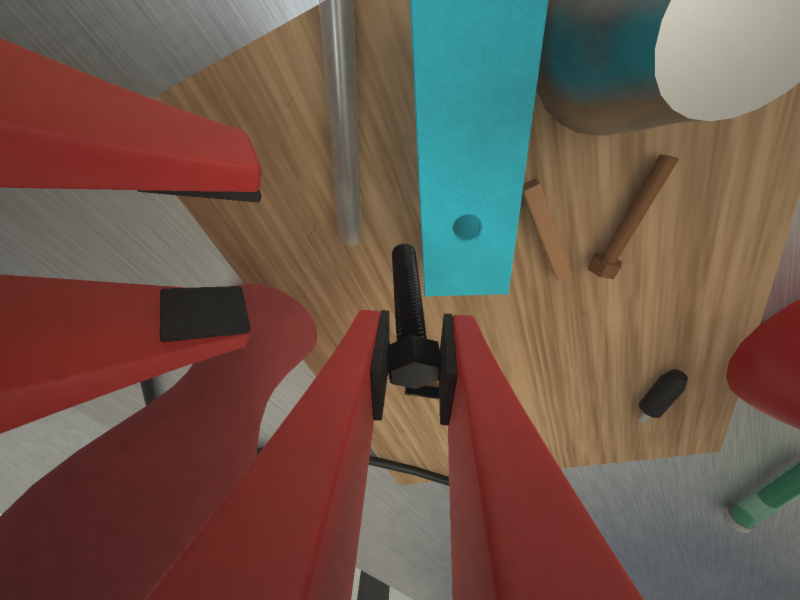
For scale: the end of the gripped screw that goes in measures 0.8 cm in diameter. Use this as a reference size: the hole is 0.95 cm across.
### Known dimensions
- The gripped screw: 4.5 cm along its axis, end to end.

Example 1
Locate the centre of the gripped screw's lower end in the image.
(403, 252)
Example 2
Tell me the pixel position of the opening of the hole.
(466, 228)
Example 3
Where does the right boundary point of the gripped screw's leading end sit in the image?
(415, 251)
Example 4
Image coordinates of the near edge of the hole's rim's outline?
(466, 215)
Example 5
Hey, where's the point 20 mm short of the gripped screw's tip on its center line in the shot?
(407, 297)
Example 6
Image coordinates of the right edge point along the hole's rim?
(480, 228)
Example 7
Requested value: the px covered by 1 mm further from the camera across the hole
2.7
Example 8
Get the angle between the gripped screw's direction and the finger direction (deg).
13
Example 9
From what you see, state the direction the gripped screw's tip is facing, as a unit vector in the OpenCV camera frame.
[-0.05, -0.74, 0.67]
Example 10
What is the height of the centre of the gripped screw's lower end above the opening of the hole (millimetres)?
12.0
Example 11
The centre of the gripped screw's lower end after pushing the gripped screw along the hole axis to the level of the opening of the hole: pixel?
(405, 236)
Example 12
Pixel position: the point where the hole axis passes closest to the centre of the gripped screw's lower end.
(469, 244)
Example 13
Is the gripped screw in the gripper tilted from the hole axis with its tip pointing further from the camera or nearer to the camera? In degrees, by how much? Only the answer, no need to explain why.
12 degrees nearer
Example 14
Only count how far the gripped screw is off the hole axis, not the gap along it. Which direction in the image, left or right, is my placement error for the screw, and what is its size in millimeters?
Left, 21.2 mm
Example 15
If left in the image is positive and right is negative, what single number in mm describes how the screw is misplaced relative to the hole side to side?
+21.2 mm
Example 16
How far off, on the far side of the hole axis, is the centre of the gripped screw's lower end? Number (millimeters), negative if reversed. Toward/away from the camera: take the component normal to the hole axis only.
1.5
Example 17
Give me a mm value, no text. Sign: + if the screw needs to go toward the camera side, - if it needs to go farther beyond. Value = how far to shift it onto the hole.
1.5
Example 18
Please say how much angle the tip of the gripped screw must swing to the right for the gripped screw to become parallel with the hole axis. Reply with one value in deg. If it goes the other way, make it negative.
6
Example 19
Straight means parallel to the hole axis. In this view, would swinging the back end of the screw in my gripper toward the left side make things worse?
No
